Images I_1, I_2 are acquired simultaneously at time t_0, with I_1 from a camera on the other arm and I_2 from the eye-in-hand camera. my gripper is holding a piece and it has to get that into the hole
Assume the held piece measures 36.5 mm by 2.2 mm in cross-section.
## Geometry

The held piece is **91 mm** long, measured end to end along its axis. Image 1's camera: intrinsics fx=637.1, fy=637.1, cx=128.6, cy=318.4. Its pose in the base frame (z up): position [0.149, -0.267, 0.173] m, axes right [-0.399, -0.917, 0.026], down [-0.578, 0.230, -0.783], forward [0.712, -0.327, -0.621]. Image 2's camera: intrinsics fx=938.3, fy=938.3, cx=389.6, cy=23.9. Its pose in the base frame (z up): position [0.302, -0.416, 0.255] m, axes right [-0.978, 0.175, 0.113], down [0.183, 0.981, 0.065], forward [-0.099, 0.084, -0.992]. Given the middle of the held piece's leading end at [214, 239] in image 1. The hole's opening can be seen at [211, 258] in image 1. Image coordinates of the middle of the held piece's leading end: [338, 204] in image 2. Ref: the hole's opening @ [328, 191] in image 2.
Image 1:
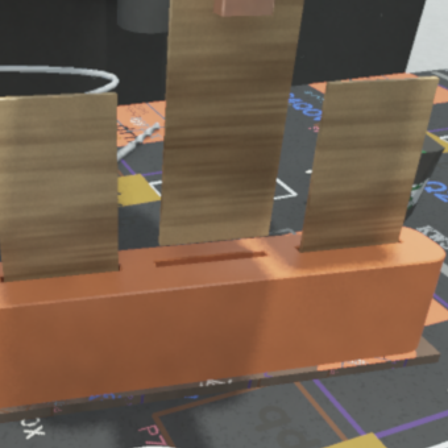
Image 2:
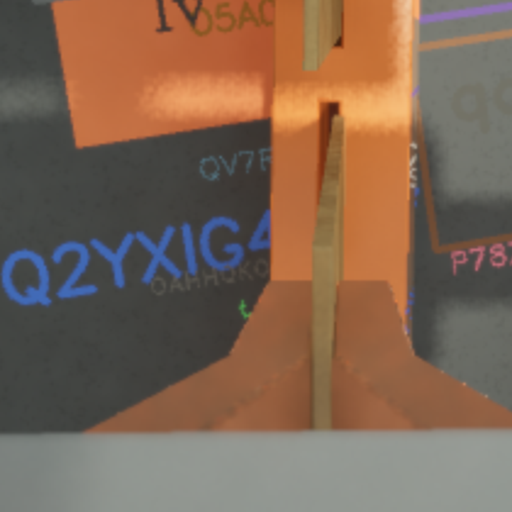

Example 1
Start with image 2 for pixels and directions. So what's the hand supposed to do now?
Move the piece 2.6 mm left and 0.7 mm up in the image. Then guide it straight in.
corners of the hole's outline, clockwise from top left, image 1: [154, 260], [263, 249], [268, 255], [157, 266]
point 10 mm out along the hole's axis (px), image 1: [214, 230]
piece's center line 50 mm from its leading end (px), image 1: [230, 78]
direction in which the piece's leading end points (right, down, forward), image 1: [-0.02, 0.83, 0.56]
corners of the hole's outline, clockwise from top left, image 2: [319, 101], [340, 101], [336, 280], [316, 280]
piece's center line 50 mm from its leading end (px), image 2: [332, 286]
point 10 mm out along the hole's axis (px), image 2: [325, 203]
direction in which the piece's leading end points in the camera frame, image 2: [-0.03, -0.06, 1.00]
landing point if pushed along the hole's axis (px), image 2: [340, 195]
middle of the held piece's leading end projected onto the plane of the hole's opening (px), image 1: [212, 261]
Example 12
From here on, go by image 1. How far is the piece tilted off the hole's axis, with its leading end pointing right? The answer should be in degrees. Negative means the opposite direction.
-1
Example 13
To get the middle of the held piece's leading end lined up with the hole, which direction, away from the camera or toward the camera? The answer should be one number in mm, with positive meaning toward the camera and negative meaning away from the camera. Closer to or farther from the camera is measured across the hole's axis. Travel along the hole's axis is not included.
-2.7
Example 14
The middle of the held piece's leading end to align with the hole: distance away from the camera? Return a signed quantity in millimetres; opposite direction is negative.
2.7
